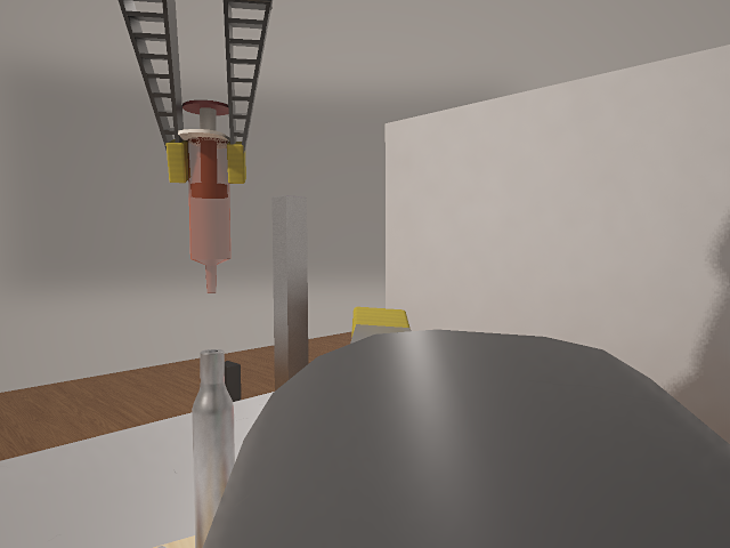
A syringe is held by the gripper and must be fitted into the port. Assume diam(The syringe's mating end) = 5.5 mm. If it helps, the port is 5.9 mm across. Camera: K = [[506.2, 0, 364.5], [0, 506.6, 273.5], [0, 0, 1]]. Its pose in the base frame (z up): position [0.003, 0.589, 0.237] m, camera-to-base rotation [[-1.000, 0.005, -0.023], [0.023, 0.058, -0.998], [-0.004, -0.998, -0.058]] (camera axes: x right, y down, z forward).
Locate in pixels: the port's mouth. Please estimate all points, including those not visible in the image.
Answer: [211, 351]

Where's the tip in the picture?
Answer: [211, 293]

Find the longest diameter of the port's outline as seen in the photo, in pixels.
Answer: 12 px

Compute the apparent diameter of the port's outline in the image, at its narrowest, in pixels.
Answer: 2 px

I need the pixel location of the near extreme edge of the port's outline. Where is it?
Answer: [211, 352]

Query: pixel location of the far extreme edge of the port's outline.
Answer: [211, 350]

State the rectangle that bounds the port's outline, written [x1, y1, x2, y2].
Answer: [205, 350, 218, 352]

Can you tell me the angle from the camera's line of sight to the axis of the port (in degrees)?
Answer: 79°

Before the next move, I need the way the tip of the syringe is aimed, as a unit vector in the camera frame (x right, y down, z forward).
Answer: [0.00, 1.00, 0.06]

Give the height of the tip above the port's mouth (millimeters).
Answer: 28 mm

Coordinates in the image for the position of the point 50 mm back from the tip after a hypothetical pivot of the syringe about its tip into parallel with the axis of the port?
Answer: [209, 191]

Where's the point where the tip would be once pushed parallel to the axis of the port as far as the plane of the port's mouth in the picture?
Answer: [212, 349]

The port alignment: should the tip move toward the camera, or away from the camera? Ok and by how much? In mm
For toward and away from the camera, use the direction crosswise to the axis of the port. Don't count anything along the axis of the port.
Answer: Can't tell exactly from this view: probably between 11 mm toward and 1 mm away. I'd look again from closer, or from another side.

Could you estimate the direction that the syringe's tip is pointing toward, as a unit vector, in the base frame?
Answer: [0.00, 0.00, -1.00]

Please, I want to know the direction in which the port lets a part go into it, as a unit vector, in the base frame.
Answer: [0.00, 0.00, -1.00]

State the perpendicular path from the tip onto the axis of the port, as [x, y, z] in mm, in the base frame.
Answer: [-0.6, 3.7, 0.0]

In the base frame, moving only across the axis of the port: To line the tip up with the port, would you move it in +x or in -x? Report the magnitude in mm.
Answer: -x, 1 mm

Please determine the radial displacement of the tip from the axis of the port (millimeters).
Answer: 4 mm
